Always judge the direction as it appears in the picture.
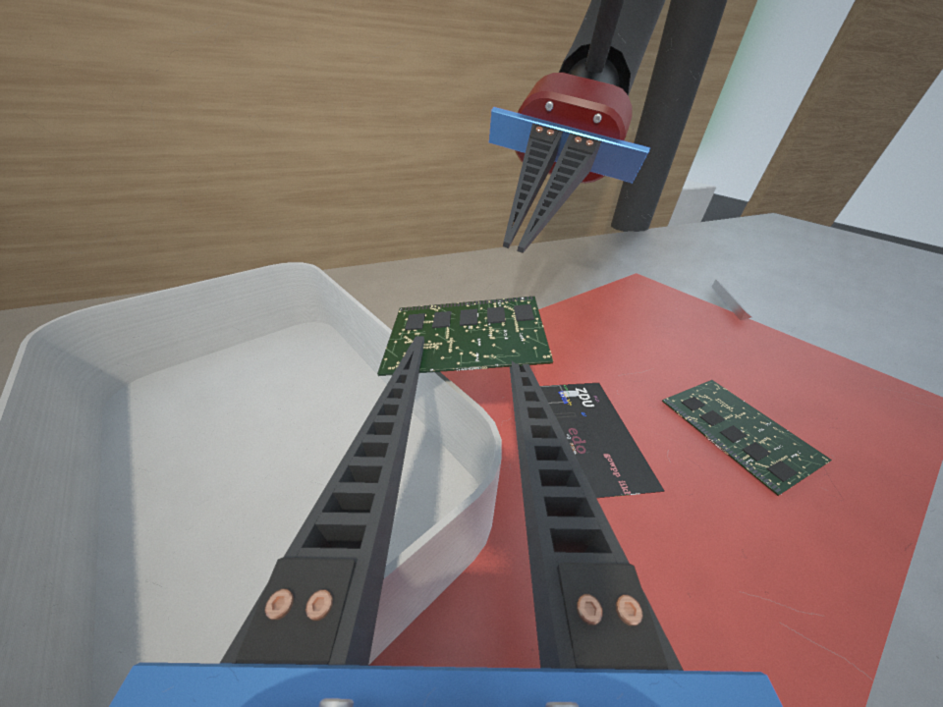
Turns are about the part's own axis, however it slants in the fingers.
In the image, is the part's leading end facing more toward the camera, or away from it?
Away
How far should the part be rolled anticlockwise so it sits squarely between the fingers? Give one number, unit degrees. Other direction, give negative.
-7
